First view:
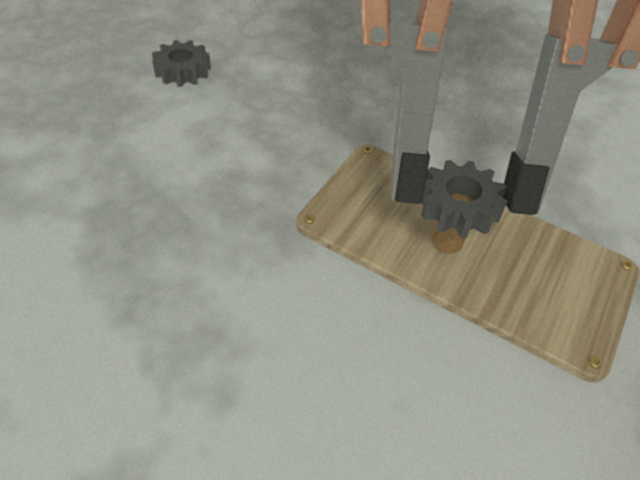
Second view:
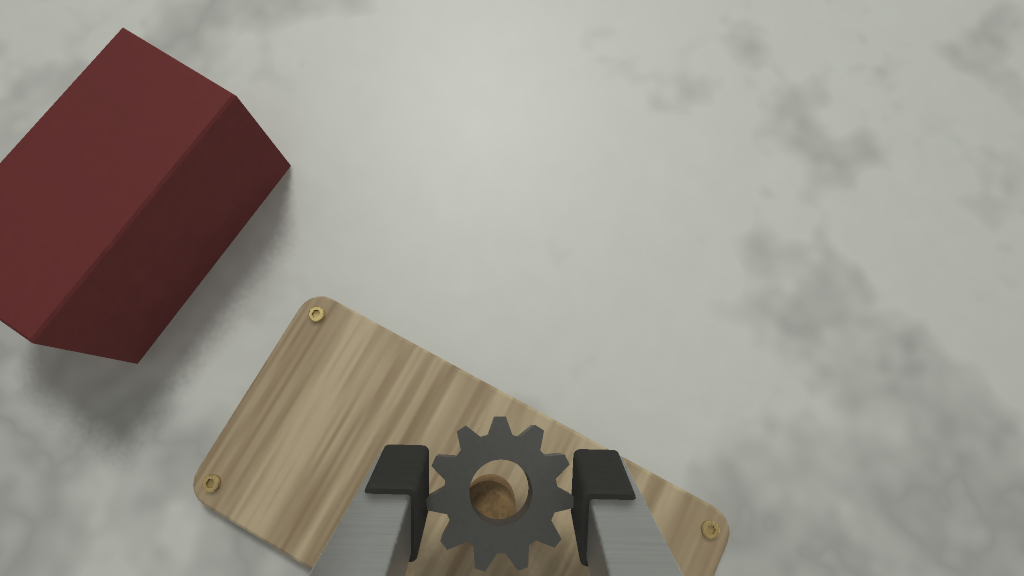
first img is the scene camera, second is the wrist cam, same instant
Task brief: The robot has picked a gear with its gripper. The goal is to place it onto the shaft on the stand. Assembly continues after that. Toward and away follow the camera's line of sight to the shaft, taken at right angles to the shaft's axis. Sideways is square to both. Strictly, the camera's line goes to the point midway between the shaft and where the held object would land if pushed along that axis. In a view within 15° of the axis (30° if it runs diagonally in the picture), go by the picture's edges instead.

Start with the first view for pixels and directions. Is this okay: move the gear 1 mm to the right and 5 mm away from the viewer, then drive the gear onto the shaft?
No. Tilt the gear's rear end 3° to the right, pivoting on its leading end. Then make that move, and slide it straight on.
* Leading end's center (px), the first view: [459, 205]
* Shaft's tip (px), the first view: [463, 199]
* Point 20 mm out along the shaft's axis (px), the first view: [478, 157]
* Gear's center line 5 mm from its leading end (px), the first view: [462, 195]
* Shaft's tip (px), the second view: [488, 511]
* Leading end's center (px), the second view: [498, 487]
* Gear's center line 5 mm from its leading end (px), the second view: [500, 490]
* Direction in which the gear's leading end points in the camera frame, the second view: [-0.06, 0.22, 0.97]
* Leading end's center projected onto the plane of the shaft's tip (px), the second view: [499, 487]
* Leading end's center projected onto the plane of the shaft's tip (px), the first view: [458, 208]
